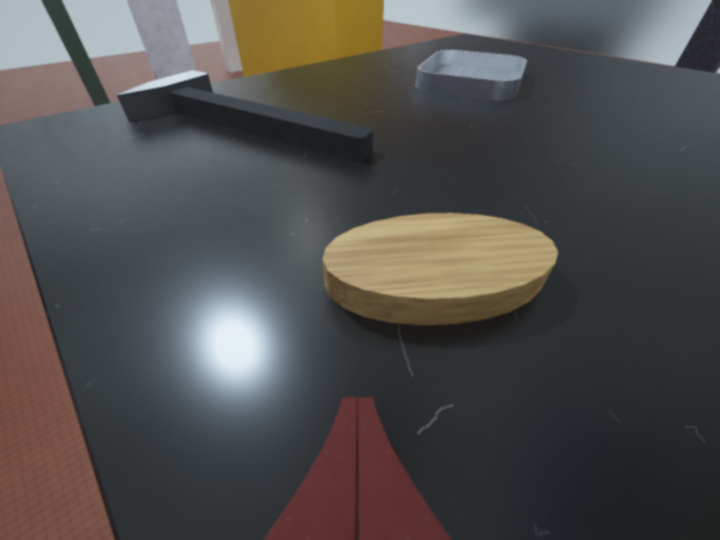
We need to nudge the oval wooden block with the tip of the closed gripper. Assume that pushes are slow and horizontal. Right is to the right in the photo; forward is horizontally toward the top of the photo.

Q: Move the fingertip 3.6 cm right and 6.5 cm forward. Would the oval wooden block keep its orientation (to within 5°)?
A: Yes.

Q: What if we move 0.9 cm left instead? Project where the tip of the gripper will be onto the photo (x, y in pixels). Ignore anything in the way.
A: [334, 408]

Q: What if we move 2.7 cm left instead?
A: [286, 408]

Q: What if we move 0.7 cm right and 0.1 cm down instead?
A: [375, 410]
